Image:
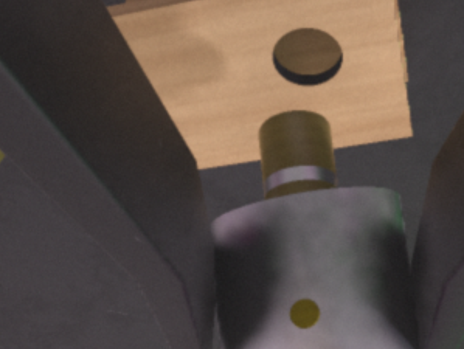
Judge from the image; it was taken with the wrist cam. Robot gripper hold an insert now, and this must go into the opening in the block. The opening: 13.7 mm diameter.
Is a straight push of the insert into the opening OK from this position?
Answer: No. Swing the insert's tail end 6.8° left and 15.9° toward the camera, pivoting on its tip. Shift the insert 0.0023 m right and 0.0013 m toward the camera. Then push it straight in.
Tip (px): [294, 128]
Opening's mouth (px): [307, 58]
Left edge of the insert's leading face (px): [259, 131]
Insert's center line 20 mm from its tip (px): [305, 230]
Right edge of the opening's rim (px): [342, 59]
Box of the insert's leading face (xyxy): [259, 110, 328, 145]
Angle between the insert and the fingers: 105.9°
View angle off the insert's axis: 61.5°
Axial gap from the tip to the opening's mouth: 0.0170 m
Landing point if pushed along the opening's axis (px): [295, 63]
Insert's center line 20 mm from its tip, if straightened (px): [292, 215]
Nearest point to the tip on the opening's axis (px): [306, 123]
